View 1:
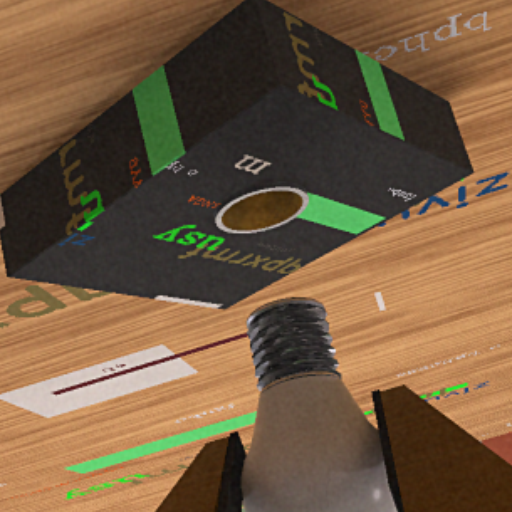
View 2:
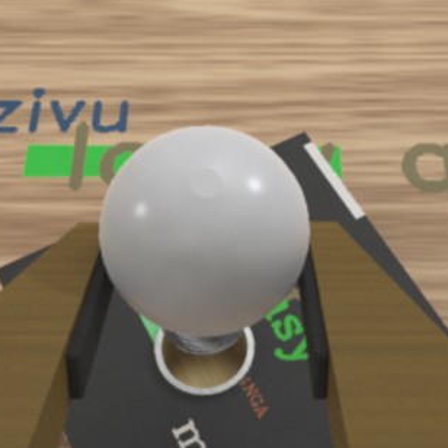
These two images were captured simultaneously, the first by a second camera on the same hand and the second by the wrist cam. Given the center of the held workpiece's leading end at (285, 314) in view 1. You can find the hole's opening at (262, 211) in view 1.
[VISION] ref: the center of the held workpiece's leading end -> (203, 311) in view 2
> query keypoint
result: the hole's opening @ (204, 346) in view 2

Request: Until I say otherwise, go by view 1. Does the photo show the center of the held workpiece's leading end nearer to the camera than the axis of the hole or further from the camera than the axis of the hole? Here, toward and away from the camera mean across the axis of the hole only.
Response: nearer
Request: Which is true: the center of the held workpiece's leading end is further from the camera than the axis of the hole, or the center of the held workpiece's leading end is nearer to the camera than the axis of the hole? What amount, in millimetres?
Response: 3.5 mm nearer
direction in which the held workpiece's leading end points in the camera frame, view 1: [-0.18, -0.91, 0.38]
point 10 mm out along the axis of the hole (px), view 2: (202, 326)
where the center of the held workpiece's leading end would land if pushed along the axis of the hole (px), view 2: (207, 362)
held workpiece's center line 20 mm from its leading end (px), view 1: (304, 406)
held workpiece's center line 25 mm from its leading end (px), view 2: (204, 259)
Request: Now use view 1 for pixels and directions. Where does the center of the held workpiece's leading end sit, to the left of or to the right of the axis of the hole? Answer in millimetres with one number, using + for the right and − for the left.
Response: -1.0
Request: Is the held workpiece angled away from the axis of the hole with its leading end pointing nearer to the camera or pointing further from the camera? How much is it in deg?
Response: 5 degrees further
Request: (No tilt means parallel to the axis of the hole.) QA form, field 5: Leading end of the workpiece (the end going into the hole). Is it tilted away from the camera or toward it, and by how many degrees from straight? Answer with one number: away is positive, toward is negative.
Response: 5°
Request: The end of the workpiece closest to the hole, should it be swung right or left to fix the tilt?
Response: It should be swung left.
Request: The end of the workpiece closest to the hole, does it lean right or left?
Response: It leans right.
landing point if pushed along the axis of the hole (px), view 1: (255, 205)
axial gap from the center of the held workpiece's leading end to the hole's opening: 24.9 mm
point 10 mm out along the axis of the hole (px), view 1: (273, 253)
